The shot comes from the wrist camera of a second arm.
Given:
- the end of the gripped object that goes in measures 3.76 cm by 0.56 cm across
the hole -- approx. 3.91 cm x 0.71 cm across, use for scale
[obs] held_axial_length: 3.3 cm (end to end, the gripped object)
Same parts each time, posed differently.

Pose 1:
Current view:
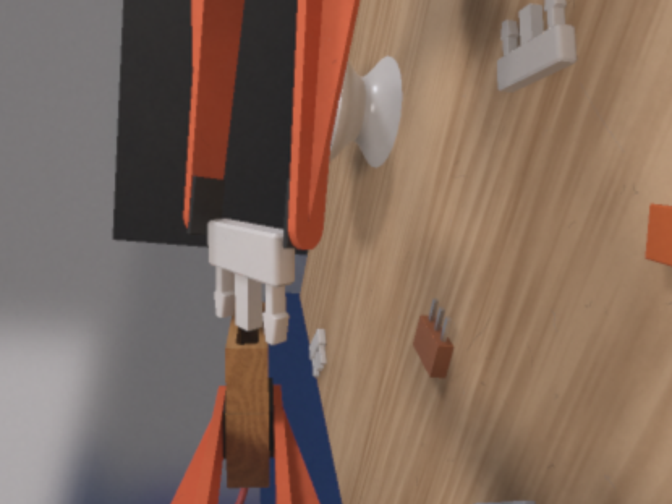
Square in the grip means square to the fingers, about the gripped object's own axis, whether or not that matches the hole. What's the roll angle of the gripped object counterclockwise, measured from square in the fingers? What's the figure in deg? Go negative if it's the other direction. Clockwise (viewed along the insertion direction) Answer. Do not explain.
-14
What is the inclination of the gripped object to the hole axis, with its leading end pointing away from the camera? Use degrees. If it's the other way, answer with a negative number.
0
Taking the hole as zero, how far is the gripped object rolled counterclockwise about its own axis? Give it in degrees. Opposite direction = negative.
+36
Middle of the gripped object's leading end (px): (248, 327)

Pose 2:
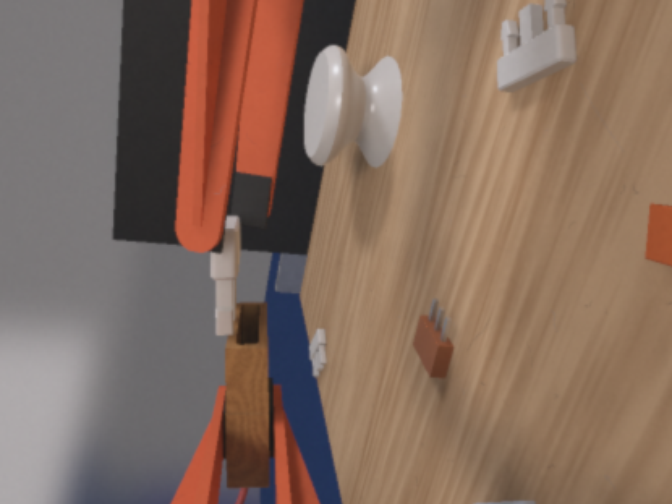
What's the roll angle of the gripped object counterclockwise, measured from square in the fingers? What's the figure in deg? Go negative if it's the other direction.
+21
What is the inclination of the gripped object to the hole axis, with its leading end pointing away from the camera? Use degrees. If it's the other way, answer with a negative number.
-2
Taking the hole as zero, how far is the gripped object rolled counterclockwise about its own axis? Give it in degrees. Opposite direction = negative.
+2
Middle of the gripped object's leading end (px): (227, 318)

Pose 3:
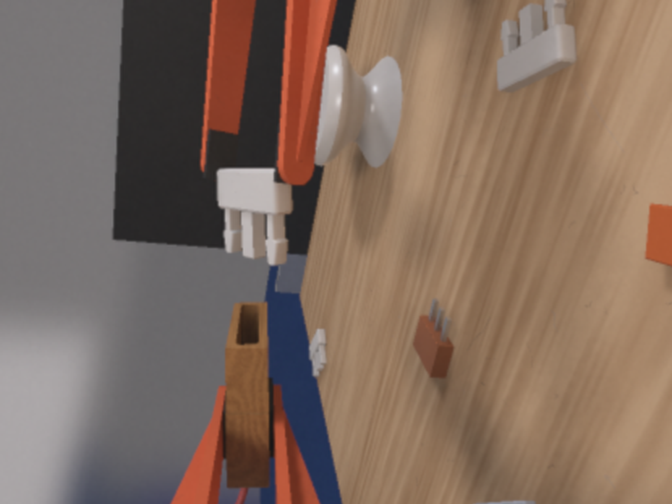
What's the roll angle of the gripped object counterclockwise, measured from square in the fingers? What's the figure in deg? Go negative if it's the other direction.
-6
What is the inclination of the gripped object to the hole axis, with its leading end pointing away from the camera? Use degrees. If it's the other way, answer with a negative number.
0
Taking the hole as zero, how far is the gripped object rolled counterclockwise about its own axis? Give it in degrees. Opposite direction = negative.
+34
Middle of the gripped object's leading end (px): (254, 256)

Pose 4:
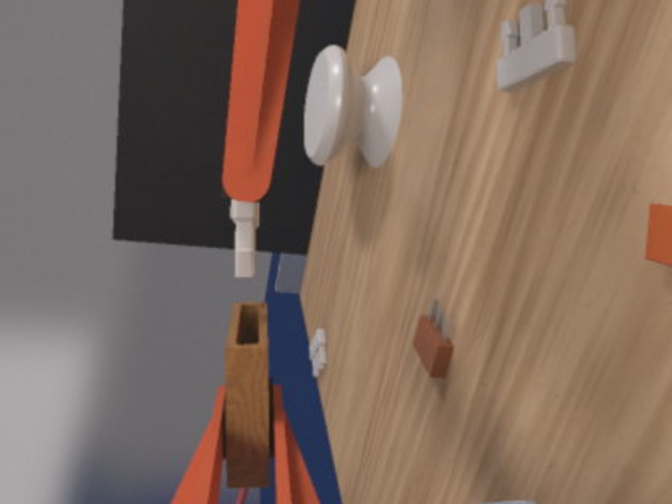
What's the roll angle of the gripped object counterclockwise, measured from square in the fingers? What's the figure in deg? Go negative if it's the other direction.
0
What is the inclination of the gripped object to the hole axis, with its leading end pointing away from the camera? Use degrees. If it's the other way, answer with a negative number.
-12
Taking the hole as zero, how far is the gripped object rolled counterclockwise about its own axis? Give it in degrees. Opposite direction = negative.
0
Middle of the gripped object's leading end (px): (246, 275)

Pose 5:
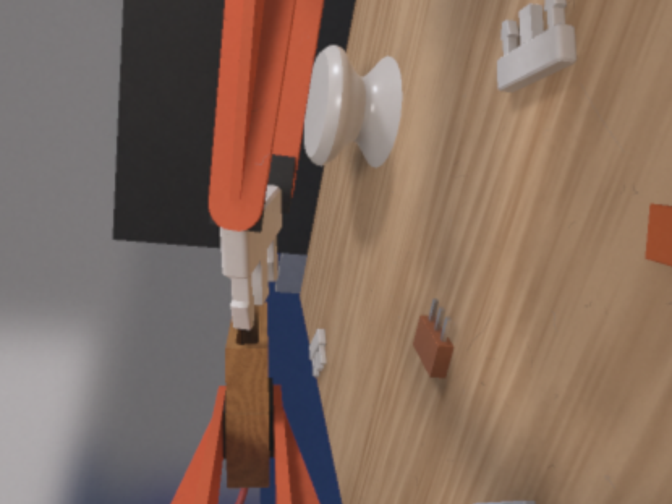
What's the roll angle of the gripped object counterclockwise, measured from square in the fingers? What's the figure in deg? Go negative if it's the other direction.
-2
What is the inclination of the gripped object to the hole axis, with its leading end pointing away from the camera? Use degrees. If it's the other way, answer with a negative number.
+13
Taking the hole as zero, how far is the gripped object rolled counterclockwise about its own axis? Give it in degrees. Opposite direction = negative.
-16
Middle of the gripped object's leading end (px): (257, 299)

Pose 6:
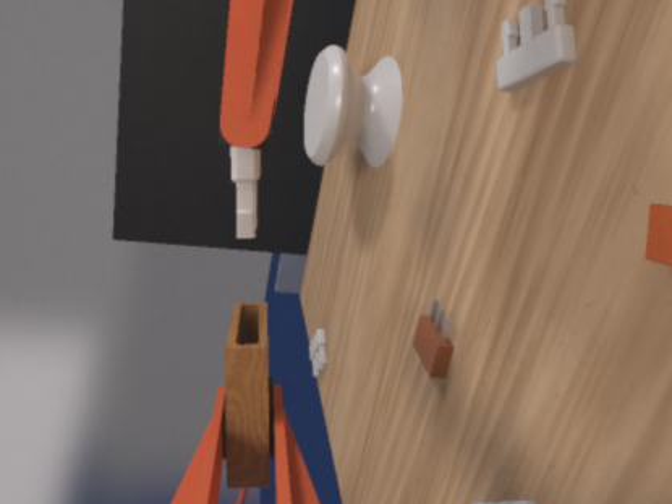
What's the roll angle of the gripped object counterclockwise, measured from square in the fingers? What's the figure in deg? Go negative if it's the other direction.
+1
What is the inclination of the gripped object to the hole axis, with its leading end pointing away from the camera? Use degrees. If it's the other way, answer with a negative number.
0
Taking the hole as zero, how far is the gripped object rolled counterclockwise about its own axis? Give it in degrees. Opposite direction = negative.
0
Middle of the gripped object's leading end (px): (248, 229)

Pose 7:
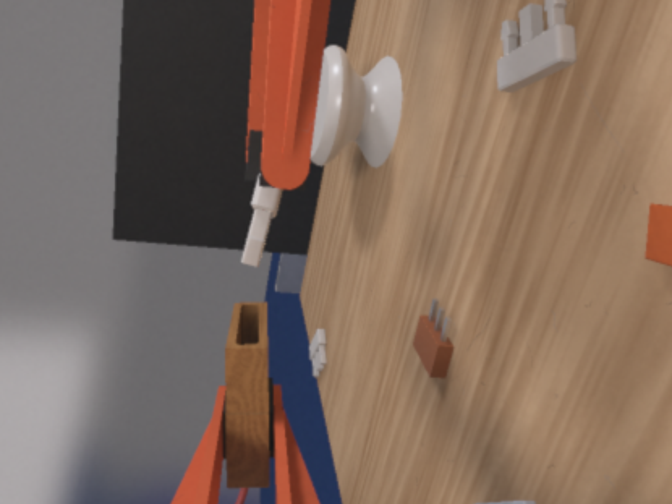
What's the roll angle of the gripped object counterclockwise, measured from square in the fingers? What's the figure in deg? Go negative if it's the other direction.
-11
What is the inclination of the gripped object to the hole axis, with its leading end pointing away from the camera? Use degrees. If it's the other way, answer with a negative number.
-9
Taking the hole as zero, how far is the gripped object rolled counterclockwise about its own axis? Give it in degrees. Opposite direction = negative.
-2
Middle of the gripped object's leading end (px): (251, 262)
